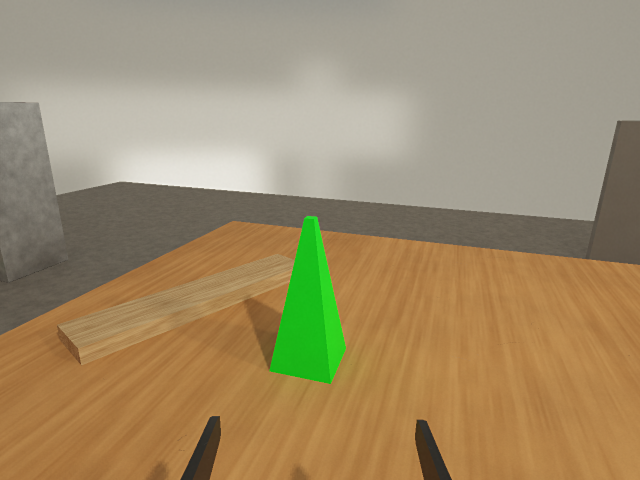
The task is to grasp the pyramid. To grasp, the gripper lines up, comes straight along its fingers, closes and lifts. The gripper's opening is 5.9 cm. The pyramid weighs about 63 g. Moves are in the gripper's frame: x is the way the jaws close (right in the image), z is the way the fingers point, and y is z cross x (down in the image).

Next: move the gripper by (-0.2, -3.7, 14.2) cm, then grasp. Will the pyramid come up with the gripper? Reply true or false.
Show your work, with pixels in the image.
Open fingertips: (269, 201) and (367, 202)
Their height above the table: 11.1 cm
Way in: clear.
Between the pads: nothing. They close 0.6 cm to the side of it.
Answer: false
